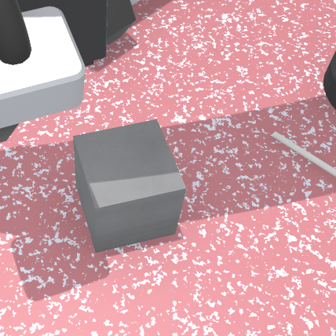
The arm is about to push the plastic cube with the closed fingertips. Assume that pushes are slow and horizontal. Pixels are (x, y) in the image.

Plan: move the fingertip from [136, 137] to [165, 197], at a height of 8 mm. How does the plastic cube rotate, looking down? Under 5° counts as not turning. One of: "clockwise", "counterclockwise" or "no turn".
clockwise
